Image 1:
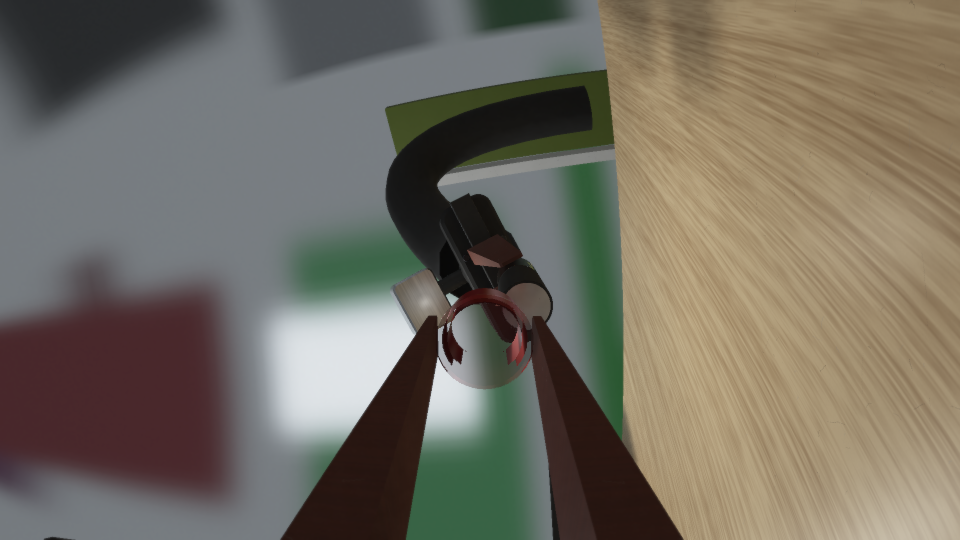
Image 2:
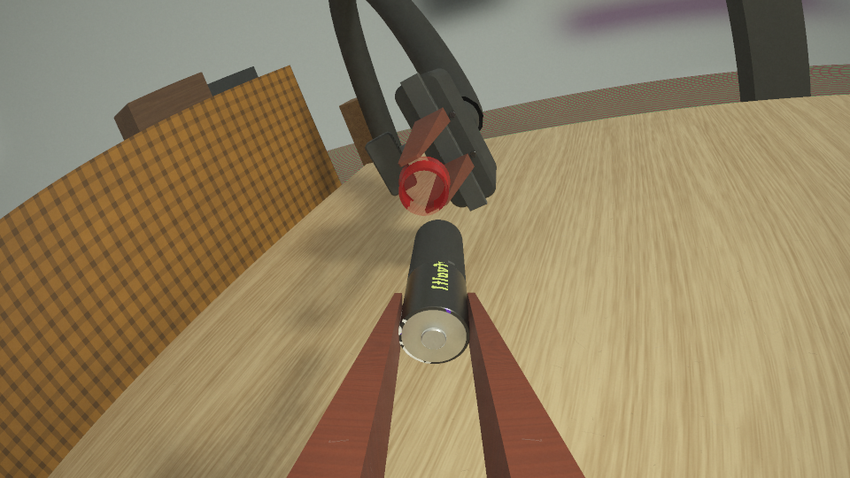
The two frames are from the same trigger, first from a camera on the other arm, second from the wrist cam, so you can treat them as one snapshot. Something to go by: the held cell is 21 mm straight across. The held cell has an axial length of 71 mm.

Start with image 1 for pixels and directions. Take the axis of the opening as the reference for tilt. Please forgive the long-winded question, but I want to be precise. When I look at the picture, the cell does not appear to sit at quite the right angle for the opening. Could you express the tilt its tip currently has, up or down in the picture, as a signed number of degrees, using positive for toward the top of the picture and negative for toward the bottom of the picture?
-2°
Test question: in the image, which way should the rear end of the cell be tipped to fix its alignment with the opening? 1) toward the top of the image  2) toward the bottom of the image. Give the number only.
2
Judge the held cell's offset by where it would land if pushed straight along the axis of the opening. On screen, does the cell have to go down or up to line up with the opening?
Down
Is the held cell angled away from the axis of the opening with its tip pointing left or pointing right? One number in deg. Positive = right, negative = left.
-1
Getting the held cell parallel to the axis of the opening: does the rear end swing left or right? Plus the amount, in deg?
Left, 1°
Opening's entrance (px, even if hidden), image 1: (484, 325)
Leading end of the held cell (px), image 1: (526, 306)
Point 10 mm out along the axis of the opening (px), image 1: (484, 318)
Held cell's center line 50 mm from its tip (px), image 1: (519, 283)
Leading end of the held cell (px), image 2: (438, 241)
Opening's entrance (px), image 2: (423, 192)
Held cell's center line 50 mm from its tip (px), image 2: (435, 301)
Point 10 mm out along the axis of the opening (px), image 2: (423, 197)
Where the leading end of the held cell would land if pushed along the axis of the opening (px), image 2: (437, 220)
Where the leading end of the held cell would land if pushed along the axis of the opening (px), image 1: (534, 323)
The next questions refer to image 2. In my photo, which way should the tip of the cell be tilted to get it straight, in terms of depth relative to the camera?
Away from the camera
